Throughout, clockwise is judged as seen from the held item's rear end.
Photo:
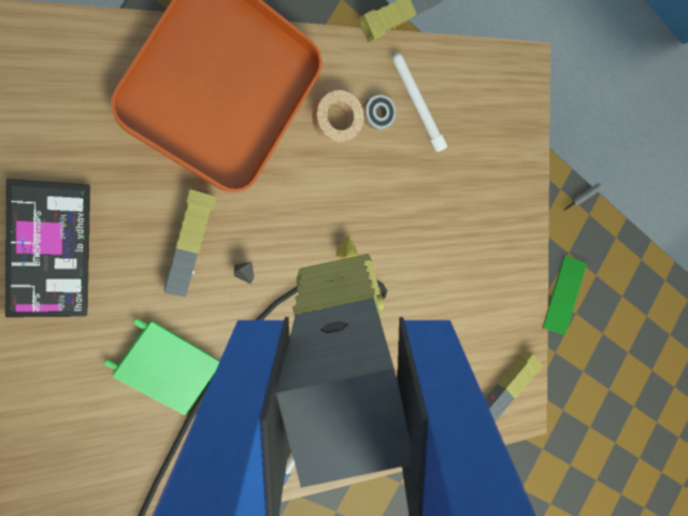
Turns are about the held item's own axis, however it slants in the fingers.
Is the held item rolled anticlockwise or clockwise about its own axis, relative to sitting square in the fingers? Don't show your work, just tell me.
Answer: anticlockwise
